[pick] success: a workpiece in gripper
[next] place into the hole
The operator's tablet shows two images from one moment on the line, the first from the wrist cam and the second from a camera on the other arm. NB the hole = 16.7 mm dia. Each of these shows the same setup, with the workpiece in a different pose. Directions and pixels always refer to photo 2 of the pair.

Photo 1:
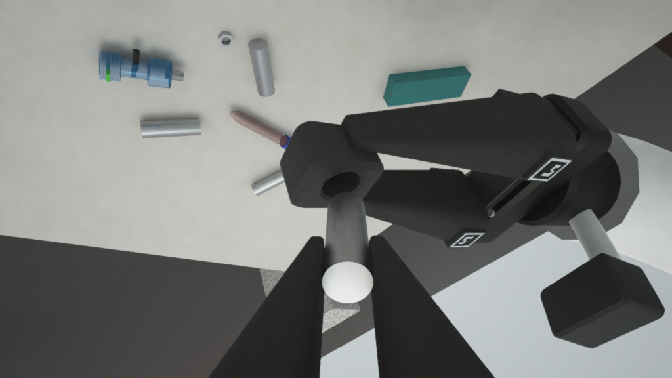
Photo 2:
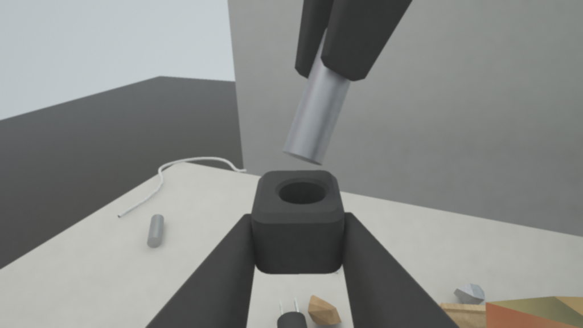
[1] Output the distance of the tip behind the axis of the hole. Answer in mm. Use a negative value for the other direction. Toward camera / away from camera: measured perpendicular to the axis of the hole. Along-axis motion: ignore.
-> 2
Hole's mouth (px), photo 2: (302, 189)
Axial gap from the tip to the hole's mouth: 11 mm

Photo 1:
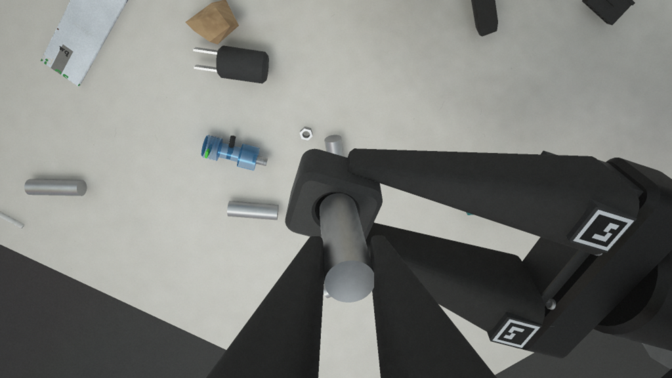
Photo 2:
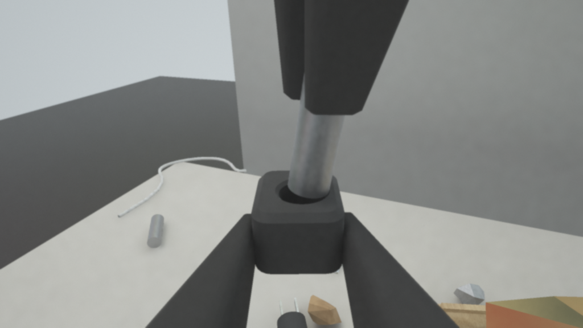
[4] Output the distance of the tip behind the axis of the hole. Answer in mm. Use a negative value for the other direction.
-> 0
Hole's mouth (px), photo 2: (302, 189)
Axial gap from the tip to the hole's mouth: 1 mm

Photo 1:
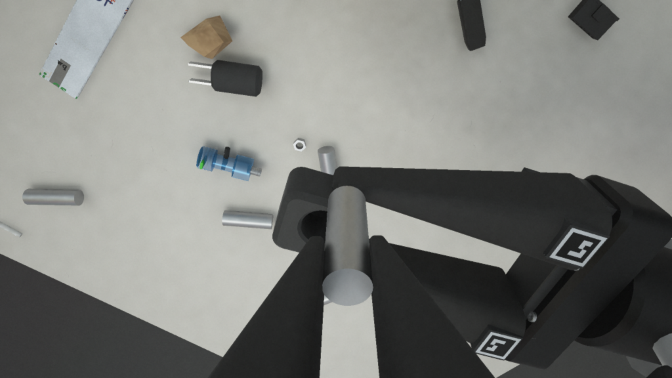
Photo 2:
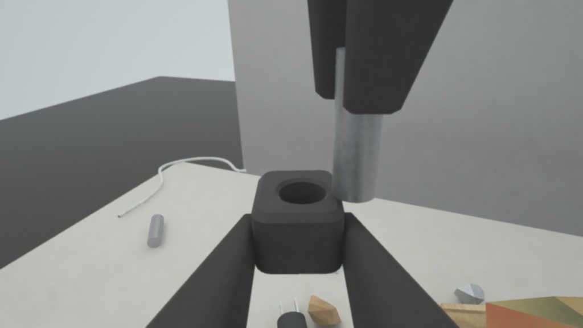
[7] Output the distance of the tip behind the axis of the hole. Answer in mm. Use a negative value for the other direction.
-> -4
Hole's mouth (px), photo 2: (302, 189)
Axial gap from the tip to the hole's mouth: 2 mm
